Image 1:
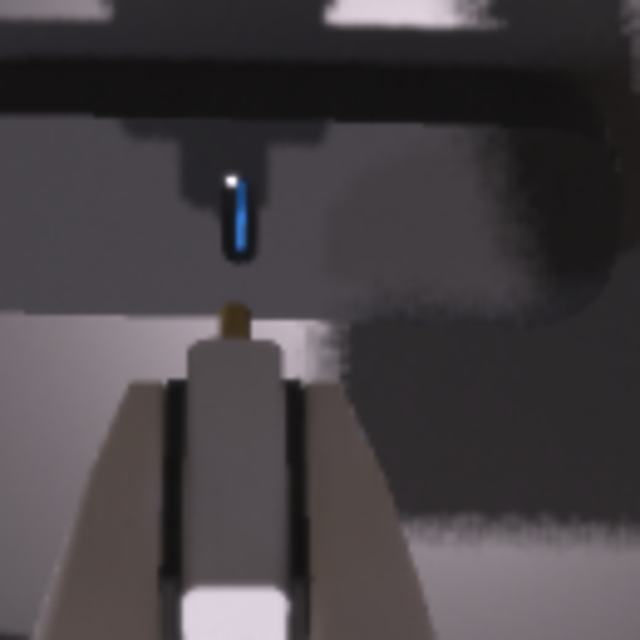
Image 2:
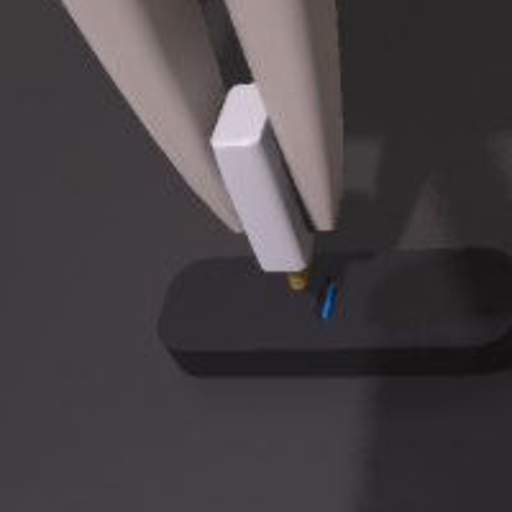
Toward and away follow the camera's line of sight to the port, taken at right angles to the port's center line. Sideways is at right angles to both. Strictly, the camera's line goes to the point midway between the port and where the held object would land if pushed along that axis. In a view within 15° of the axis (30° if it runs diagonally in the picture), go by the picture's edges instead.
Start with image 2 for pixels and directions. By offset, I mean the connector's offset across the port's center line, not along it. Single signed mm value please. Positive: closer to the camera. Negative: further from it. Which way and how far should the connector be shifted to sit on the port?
-3.2

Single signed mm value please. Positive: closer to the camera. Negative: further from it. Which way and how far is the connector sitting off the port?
3.2

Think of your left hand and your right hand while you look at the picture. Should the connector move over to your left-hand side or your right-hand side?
It should move over to the right-hand side.

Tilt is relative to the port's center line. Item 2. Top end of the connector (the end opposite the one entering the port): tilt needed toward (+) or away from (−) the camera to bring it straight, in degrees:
-3°

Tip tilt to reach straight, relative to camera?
3° toward the camera.
